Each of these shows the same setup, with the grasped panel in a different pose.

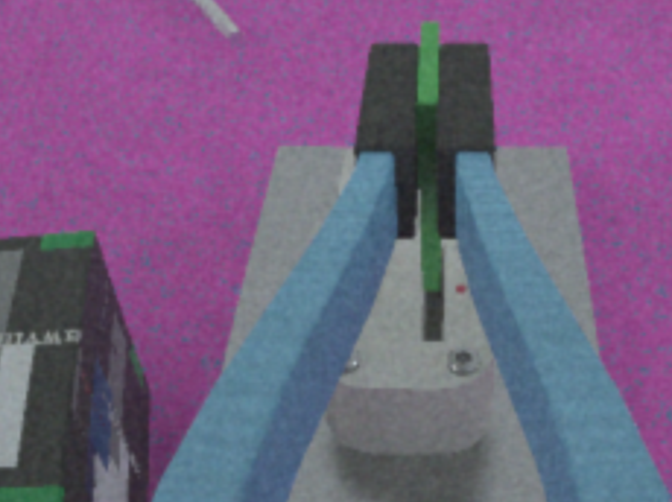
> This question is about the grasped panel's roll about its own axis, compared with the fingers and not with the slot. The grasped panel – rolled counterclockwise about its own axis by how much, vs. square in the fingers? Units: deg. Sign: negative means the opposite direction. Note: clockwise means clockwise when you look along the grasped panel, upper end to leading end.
0

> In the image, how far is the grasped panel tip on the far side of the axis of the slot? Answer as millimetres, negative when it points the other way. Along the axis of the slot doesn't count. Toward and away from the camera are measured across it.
0.0

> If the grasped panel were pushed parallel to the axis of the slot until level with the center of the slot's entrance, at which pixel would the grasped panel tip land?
(433, 289)

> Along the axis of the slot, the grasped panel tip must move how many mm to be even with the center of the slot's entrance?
11.9 mm

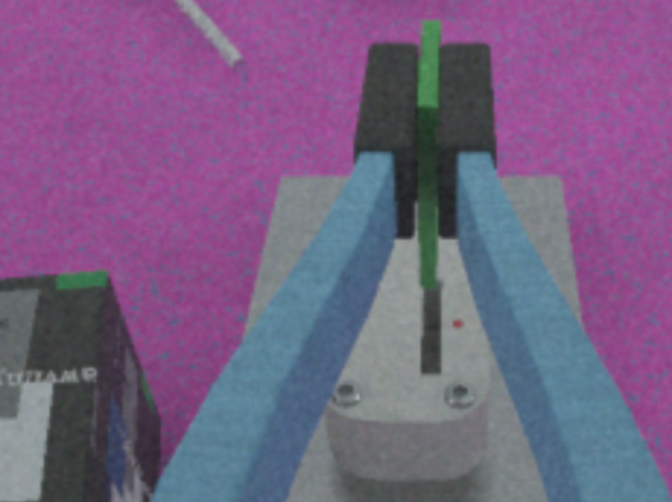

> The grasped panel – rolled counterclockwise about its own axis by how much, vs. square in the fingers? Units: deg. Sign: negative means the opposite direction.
0

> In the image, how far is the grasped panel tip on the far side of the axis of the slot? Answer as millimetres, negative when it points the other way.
-0.1

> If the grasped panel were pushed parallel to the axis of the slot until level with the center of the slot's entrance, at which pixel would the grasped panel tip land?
(431, 324)

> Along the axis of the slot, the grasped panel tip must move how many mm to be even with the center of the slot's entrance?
22.6 mm

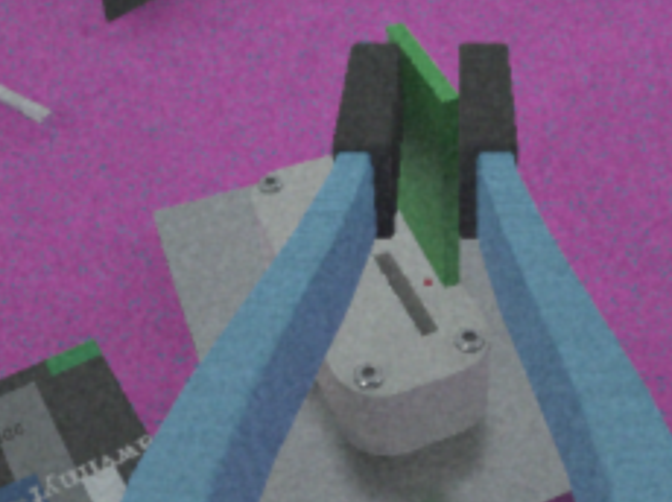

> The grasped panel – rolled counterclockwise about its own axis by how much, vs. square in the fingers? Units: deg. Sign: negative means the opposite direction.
23

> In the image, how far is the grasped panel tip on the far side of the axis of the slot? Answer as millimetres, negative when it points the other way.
-9.6

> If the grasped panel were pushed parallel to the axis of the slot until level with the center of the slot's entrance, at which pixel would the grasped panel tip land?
(428, 325)

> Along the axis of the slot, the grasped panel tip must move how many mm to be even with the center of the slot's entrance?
21.9 mm

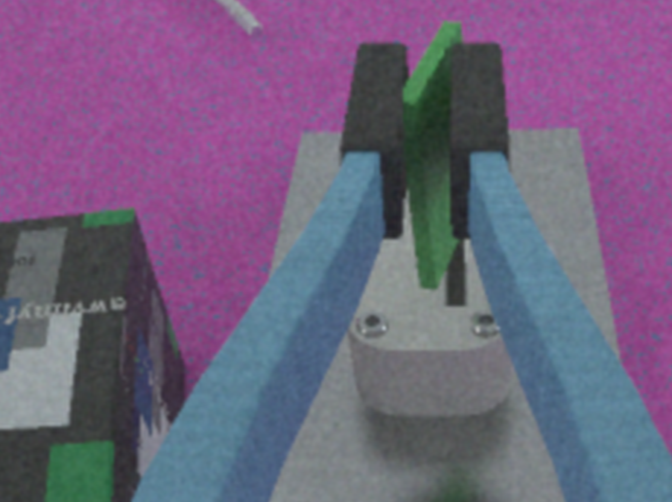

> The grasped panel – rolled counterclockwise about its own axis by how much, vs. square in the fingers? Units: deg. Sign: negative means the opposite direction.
-16

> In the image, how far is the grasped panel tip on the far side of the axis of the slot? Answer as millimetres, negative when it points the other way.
-10.8

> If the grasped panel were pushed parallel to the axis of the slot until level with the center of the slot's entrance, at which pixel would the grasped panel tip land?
(450, 299)

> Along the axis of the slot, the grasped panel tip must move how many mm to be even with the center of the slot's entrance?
14.4 mm

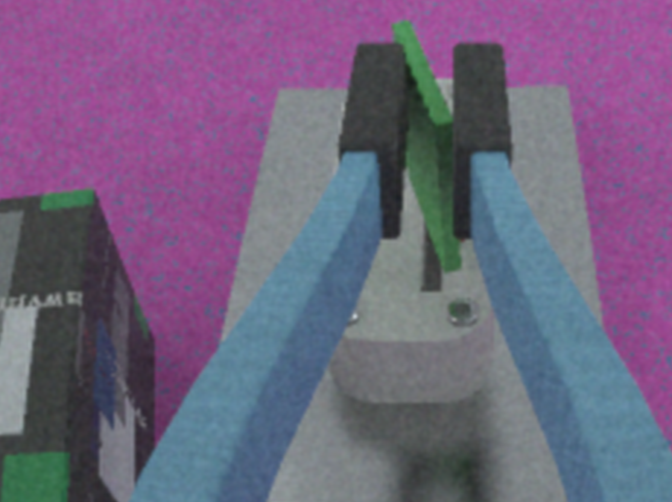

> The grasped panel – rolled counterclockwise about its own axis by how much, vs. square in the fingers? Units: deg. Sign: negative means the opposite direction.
18

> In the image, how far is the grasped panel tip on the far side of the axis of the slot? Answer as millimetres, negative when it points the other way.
0.1

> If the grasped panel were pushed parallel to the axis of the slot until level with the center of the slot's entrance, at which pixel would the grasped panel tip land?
(434, 238)

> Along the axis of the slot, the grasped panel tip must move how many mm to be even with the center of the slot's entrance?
4.7 mm

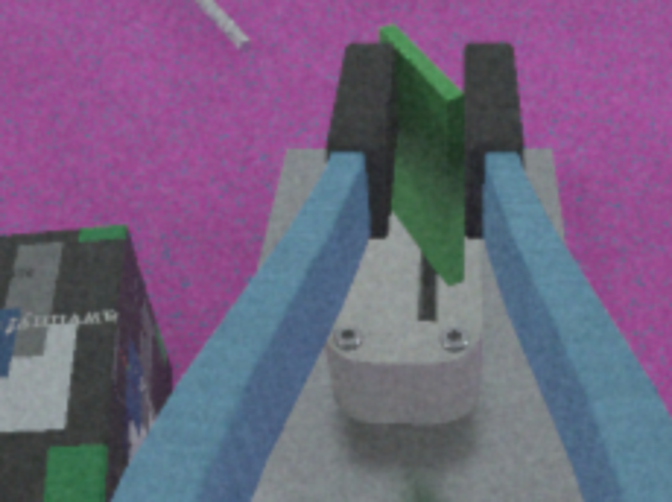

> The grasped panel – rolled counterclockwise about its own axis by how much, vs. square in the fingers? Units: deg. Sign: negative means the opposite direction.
28

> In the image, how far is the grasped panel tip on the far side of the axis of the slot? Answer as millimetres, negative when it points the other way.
-16.1

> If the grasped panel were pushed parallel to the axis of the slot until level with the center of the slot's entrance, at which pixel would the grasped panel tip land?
(427, 334)

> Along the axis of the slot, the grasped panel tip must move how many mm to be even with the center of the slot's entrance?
24.6 mm

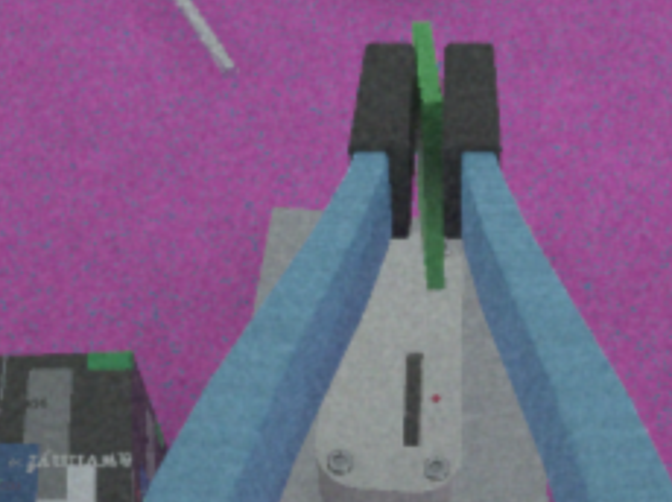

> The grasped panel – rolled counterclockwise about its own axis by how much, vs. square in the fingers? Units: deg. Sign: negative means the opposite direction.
6

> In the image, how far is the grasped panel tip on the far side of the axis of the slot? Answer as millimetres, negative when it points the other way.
0.1

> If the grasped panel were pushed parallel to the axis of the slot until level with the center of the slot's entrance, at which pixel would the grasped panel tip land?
(413, 397)

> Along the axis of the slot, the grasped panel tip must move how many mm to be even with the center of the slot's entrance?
55.6 mm
